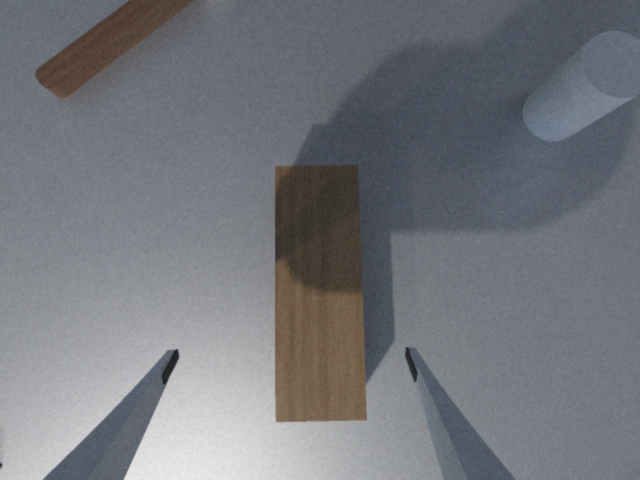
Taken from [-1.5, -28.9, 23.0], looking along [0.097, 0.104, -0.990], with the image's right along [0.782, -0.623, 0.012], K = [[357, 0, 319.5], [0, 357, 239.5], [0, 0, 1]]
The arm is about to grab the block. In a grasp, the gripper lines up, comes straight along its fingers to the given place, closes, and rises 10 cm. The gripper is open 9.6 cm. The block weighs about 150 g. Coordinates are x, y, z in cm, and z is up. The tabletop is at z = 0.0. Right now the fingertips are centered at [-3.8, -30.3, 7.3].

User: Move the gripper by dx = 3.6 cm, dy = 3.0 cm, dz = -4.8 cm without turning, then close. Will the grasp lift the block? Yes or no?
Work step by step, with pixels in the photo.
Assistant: Open fingertips: [232, 255] and [398, 255]
Their height above the table: 2.5 cm
Way in: clear.
The fingers overlap it by 1.8 cm from their tips.
Width at the pads: 4.5 cm
Once gripped, the pads press on it head-on.
Weight: about 150 g
Center of mass: [318, 287]
The pads can hold that.
Answer: Yes
